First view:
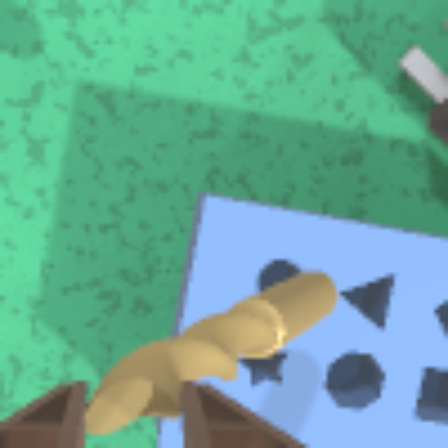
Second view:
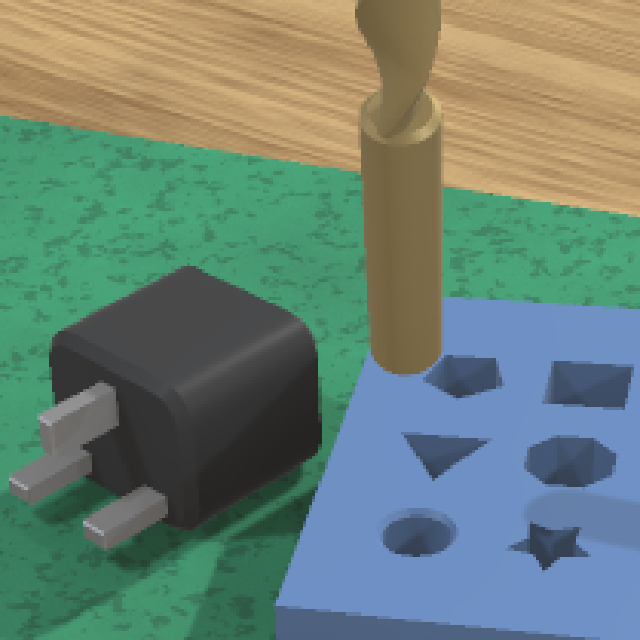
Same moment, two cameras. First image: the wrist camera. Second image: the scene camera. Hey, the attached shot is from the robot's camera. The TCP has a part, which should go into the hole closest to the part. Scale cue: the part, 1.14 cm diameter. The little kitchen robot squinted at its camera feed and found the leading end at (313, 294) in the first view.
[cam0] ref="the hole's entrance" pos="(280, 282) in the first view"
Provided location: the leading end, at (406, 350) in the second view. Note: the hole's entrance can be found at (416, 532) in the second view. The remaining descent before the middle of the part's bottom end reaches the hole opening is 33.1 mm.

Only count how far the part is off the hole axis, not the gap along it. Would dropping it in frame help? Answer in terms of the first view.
Yes
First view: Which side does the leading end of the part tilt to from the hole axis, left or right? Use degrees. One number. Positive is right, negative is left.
+21
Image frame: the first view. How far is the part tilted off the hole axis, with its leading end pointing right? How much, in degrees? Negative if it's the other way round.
+21
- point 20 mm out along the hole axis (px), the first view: (291, 292)
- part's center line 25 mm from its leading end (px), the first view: (288, 308)
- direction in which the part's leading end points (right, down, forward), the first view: [0.35, -0.13, 0.93]
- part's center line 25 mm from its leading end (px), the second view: (403, 247)
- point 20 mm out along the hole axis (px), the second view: (414, 430)
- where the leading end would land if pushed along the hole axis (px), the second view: (409, 520)
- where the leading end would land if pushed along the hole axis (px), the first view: (293, 278)
